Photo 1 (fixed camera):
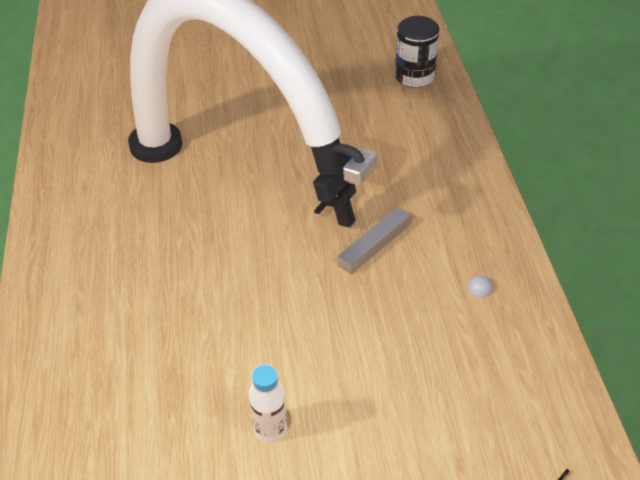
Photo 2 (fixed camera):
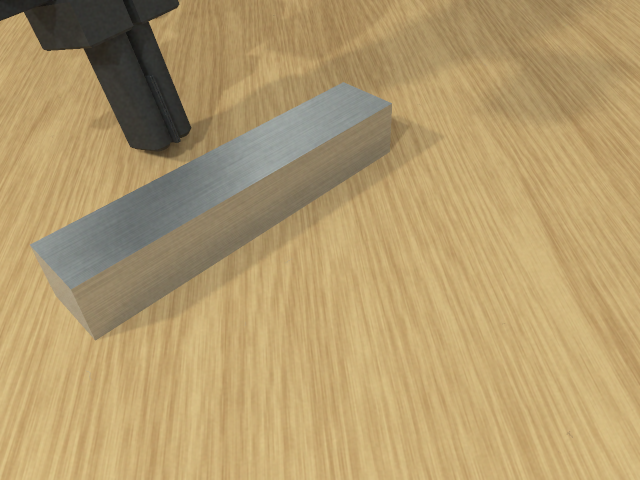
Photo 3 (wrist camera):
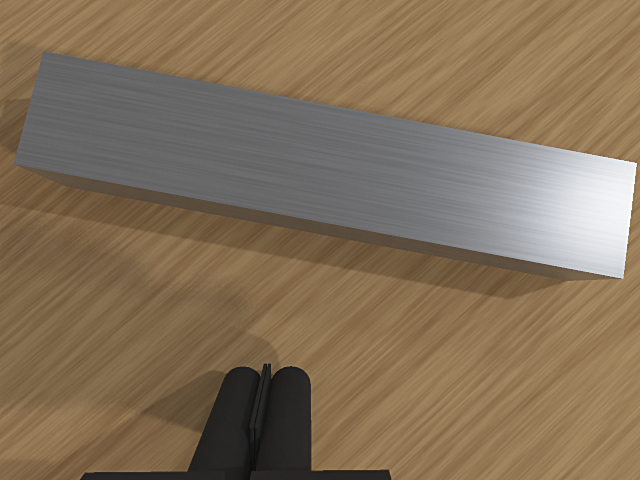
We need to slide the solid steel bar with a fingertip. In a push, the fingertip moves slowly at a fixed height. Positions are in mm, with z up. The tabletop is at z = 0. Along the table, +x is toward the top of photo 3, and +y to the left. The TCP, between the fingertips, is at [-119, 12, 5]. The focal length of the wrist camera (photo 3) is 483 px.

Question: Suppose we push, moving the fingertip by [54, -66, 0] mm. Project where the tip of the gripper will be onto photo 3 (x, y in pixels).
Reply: [523, 194]

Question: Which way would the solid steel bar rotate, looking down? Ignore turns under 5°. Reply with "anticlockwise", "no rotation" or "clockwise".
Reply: anticlockwise

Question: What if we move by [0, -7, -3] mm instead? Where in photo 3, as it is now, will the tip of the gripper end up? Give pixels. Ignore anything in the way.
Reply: [297, 405]
